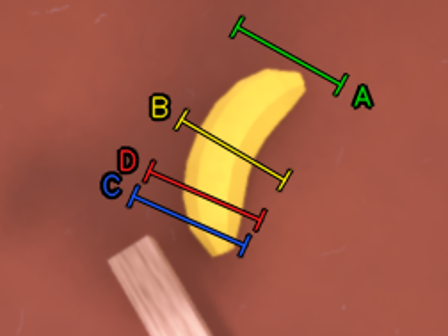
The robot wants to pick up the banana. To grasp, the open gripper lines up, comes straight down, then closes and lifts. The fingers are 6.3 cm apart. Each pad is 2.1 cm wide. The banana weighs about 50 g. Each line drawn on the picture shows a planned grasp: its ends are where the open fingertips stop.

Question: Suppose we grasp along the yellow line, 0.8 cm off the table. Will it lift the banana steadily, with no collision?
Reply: Yes.
